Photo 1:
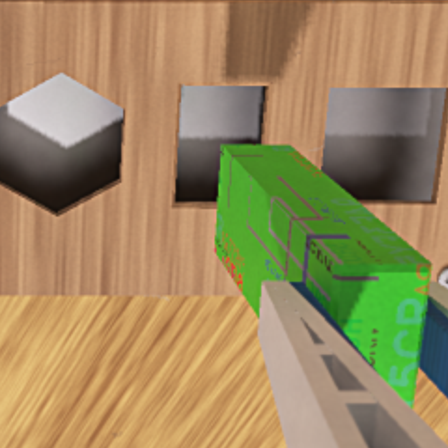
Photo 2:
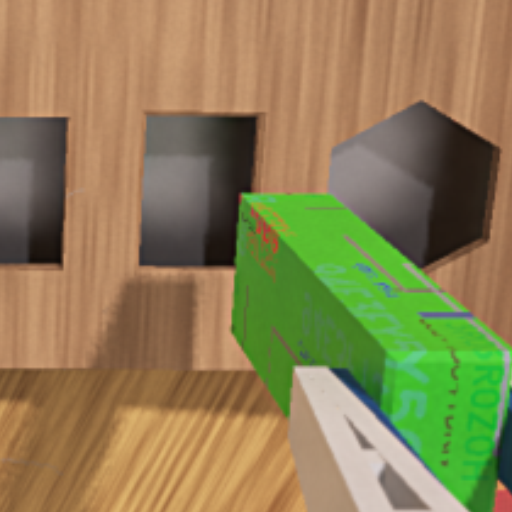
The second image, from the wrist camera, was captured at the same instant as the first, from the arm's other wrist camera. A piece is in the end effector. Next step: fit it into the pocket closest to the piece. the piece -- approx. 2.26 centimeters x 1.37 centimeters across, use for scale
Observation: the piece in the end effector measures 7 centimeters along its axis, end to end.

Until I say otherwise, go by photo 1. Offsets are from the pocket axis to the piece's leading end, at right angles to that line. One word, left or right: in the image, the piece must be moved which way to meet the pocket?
right
